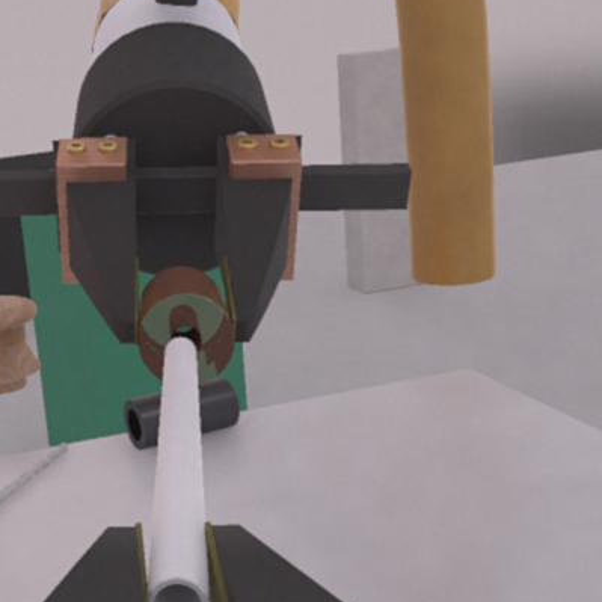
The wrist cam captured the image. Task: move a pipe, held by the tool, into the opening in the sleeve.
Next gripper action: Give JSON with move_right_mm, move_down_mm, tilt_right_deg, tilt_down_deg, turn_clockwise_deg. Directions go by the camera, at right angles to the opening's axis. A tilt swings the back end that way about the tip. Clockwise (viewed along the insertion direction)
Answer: {"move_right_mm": 1.5, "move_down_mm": -0.3, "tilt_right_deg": 2, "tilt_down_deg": 2, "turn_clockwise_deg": 0}
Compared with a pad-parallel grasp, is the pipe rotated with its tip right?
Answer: yes
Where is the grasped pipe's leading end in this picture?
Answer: (180, 352)
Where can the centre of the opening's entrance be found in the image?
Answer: (186, 341)
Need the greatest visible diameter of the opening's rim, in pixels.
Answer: 31
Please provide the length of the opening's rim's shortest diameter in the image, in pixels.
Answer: 30
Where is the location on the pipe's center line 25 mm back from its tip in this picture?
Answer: (180, 384)
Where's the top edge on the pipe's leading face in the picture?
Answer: (180, 337)
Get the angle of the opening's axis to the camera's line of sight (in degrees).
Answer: 14
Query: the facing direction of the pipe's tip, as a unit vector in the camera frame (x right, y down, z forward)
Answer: [0.10, -0.18, 0.98]
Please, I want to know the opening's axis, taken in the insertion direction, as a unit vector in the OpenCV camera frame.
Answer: [0.06, -0.22, 0.97]
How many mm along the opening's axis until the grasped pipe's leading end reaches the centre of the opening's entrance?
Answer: Can't tell exactly when looking along the axis: about 0 to 18 mm. A side view would help.
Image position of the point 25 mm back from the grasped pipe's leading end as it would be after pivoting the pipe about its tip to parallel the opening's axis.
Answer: (185, 389)
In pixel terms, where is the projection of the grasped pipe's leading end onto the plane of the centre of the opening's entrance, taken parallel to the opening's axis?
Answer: (179, 342)
